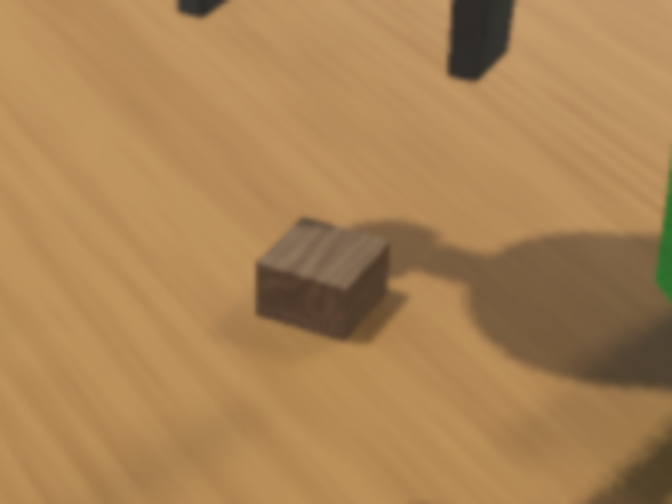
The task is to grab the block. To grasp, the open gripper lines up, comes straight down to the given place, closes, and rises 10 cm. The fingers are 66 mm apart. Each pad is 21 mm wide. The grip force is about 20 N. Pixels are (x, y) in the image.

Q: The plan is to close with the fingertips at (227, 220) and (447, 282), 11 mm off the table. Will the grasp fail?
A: No
